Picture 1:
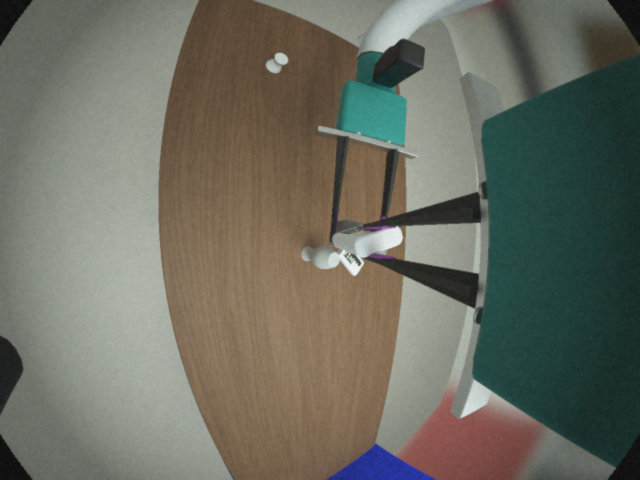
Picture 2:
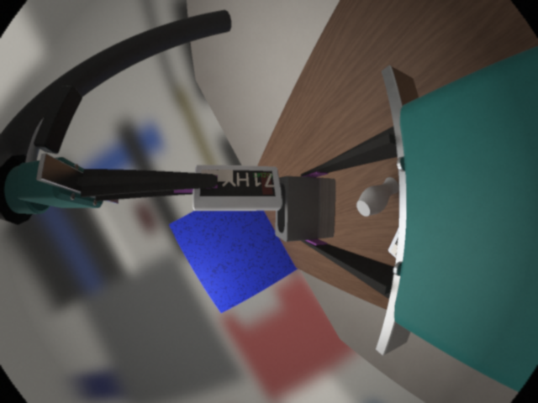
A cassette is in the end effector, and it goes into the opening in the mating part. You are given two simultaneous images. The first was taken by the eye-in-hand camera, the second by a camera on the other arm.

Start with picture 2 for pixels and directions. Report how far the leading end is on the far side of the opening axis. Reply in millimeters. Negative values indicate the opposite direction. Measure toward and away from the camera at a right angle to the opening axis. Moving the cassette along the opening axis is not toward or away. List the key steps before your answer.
Picture 2: leading end at (278, 187), opening at (281, 208)
Picture 1: leading end at (350, 236), opening at (365, 237)
Let g be the gap along the axis, d the offset away from picture 2's camera, and s the offset downward in picture 2
s ≈ -15.5 mm
In picture 2 it looks 2.1 mm out along the axis: 0.94 g + 0.34 d + 0.02 s = 2.1
In picture 1 it looks -0.9 mm across the axis (down is positive): 0.99 d + 0.1 s = -0.9
Solving: g = 2.3 mm, d = 0.7 mm
Final answer: 0.7
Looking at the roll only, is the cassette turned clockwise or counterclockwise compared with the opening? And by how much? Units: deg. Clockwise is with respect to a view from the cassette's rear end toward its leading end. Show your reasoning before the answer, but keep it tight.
Across its leading end, its midline runs from (275, 169) to (280, 207)
Matched to the opening, that would run from (278, 166) to (277, 209)
So it's rolled about 27° counterclockwise
Final answer: Counterclockwise, 27 degrees
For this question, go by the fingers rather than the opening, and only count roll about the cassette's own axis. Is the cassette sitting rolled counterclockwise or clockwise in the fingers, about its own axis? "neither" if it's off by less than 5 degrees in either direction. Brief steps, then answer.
Across its leading end, its midline runs from (275, 169) to (280, 207)
Square in the fingers, that would run from (277, 167) to (278, 209)
So it's rolled about 18° counterclockwise
Final answer: Counterclockwise
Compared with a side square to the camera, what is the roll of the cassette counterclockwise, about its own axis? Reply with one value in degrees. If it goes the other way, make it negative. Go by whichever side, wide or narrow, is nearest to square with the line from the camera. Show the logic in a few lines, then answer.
Across its leading end, its midline runs from (275, 169) to (280, 207)
Square to the camera, that would run from (278, 166) to (277, 209)
So it's rolled about 29° counterclockwise
Final answer: 29
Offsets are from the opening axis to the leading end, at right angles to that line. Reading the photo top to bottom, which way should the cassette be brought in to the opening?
Toward the bottom
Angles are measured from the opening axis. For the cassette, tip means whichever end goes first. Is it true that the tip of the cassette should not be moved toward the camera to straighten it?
Yes
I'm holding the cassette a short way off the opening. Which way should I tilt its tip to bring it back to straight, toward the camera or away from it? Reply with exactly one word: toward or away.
away
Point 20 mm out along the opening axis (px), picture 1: (374, 238)
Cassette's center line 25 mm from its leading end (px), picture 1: (360, 237)
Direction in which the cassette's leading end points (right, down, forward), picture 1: [-0.18, -0.07, 0.98]
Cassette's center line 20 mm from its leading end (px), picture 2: (252, 187)
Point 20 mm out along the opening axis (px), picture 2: (255, 208)
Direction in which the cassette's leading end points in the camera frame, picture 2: [0.97, 0.00, 0.24]
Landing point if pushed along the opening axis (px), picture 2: (280, 187)
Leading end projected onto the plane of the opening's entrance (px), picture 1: (350, 236)
